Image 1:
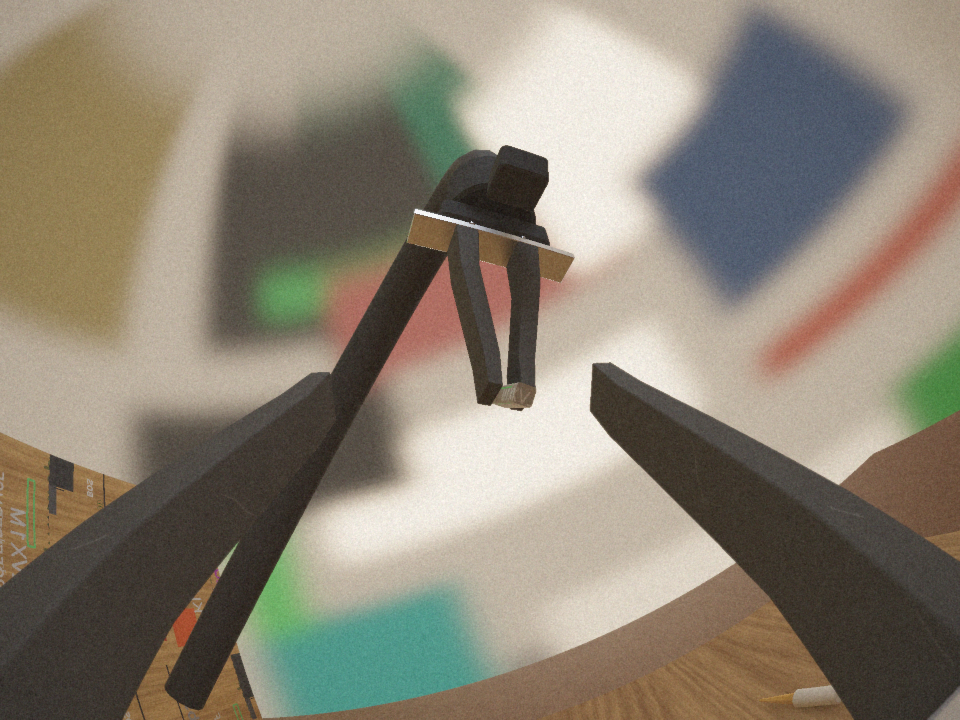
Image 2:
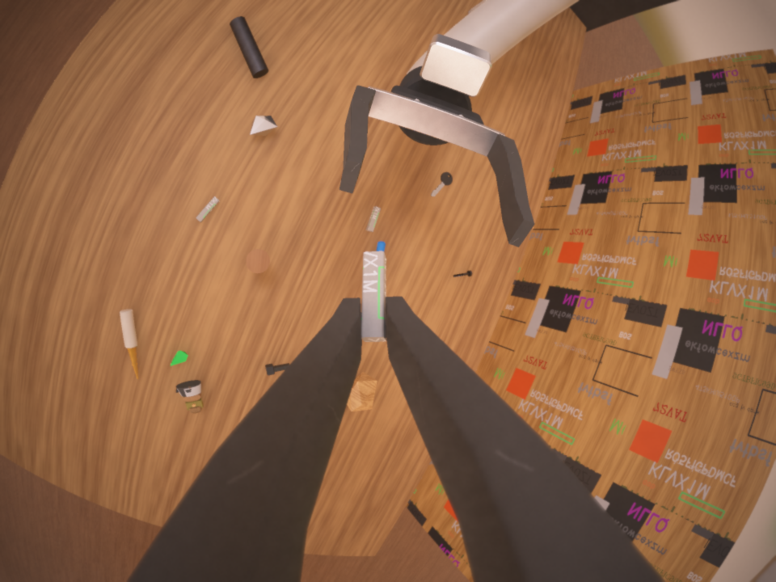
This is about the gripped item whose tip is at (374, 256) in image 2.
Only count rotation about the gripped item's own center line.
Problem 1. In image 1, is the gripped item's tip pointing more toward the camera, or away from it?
toward
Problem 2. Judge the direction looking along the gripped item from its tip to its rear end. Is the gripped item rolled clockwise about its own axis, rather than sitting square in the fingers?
yes
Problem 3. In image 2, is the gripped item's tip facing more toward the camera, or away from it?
away
